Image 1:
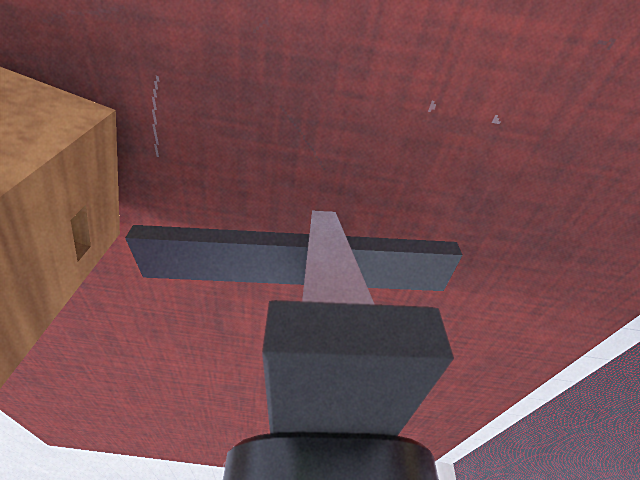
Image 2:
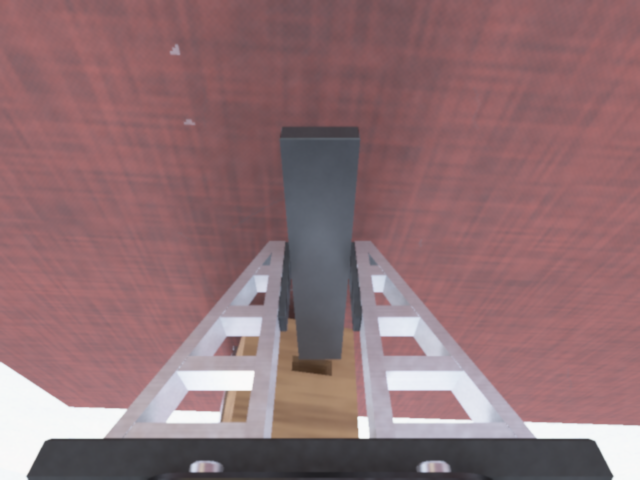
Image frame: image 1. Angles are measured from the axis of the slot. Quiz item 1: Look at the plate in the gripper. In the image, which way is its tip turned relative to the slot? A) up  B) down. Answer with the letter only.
B
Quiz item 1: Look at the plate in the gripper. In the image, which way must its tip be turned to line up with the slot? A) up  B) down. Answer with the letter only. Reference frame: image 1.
A
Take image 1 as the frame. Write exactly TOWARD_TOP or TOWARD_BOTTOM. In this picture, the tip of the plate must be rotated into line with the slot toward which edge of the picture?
TOWARD_TOP
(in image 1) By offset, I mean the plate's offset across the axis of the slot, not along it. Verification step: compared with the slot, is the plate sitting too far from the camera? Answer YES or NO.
NO
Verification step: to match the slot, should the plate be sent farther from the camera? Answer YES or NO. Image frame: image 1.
YES
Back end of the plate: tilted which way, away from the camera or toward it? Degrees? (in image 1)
Toward the camera, 11.4°
